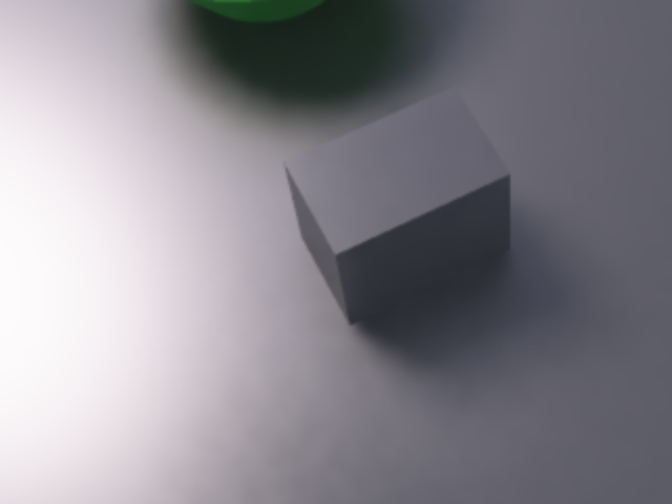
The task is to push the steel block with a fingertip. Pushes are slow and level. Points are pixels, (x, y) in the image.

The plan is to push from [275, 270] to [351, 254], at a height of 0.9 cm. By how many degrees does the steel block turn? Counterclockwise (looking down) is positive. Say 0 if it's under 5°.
0
